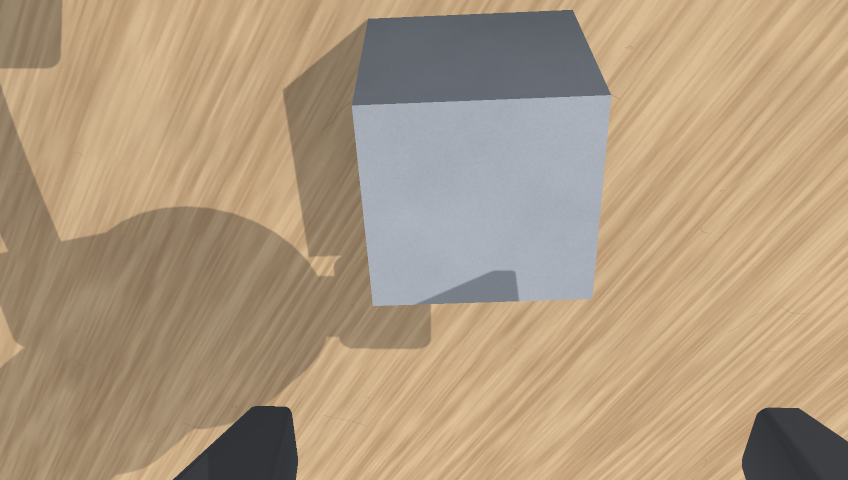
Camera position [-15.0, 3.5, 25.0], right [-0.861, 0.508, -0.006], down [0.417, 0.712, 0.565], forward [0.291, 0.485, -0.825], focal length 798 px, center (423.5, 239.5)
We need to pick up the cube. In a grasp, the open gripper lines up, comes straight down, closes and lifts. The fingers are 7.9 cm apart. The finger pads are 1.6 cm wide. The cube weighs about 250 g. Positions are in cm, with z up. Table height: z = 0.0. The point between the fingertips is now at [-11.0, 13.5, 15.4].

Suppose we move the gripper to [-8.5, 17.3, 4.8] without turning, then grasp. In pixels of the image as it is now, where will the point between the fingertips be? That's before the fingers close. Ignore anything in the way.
[473, 274]

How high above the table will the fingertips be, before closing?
4.8 cm

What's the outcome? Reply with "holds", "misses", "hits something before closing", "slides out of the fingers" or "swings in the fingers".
holds
